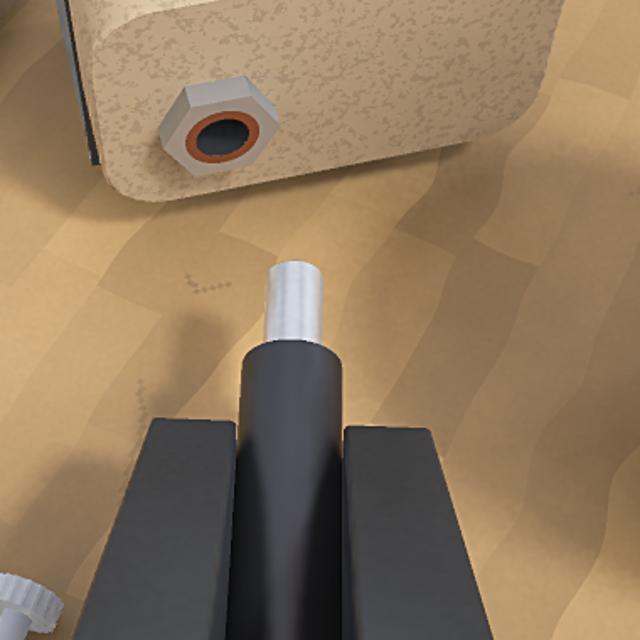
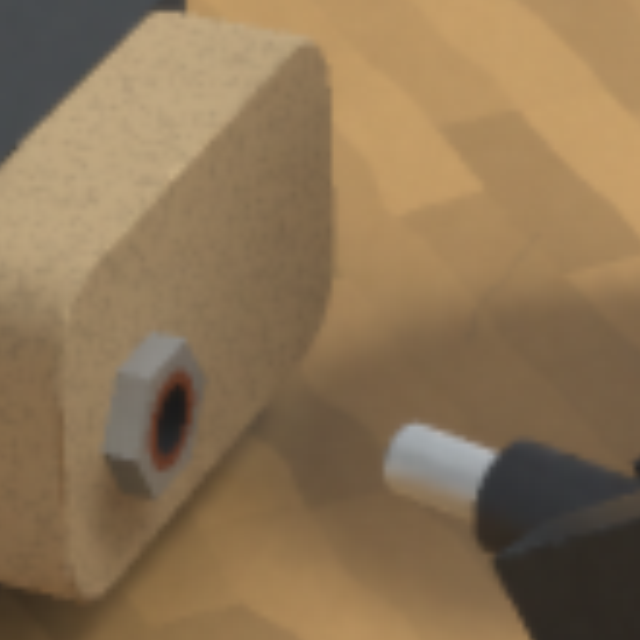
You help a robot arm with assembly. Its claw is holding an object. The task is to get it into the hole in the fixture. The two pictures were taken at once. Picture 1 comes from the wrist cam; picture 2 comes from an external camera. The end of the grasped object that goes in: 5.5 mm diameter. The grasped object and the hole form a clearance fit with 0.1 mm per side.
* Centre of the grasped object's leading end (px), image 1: [294, 272]
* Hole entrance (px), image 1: [222, 137]
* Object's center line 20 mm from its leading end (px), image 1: [289, 454]
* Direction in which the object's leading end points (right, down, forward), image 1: [0.06, -0.79, 0.61]
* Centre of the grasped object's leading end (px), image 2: [399, 454]
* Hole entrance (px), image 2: [171, 419]
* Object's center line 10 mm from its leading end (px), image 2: [501, 493]
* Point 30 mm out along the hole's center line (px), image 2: [534, 498]
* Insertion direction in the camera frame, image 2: [-0.92, -0.16, 0.37]
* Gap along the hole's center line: 18 mm
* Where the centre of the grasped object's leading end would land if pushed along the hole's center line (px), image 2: [188, 409]
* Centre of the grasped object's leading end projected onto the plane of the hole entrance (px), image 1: [250, 137]
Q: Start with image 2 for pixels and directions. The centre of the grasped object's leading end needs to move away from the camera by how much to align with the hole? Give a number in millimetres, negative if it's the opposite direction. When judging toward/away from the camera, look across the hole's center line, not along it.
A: -3
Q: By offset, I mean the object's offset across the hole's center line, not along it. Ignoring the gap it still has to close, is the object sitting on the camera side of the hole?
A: No
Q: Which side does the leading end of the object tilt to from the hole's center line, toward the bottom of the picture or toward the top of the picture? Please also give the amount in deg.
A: 7° up
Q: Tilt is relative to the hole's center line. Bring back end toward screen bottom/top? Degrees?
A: Toward screen top, 7°
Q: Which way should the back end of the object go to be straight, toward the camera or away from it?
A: Away from the camera, by 15°.
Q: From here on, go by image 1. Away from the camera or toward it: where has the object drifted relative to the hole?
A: Away from it
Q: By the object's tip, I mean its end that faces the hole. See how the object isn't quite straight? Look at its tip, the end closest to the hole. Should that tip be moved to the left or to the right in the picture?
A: Left
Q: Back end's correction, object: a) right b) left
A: a
